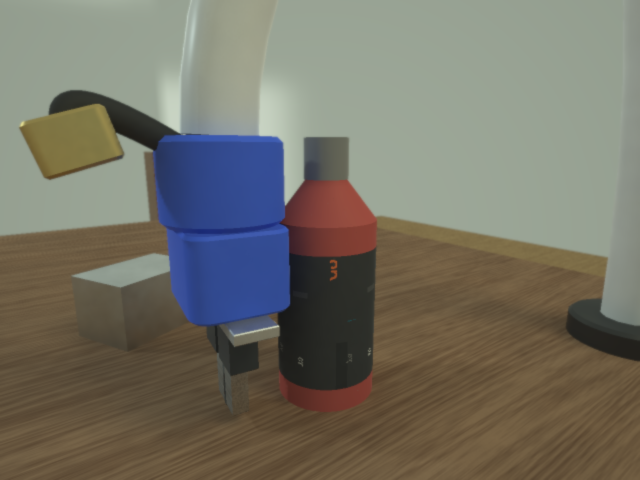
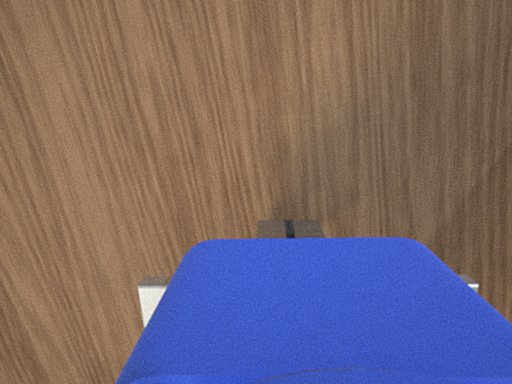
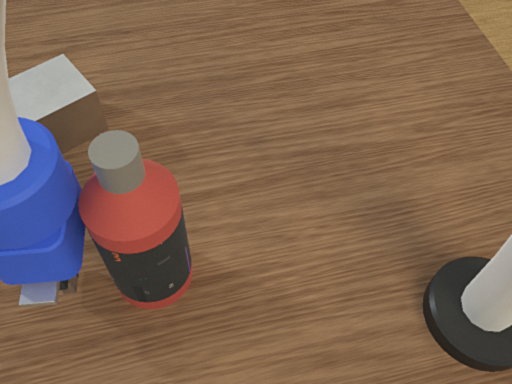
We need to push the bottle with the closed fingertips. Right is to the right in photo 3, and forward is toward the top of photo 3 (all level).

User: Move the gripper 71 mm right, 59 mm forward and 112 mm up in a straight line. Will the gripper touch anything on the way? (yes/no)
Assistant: yes
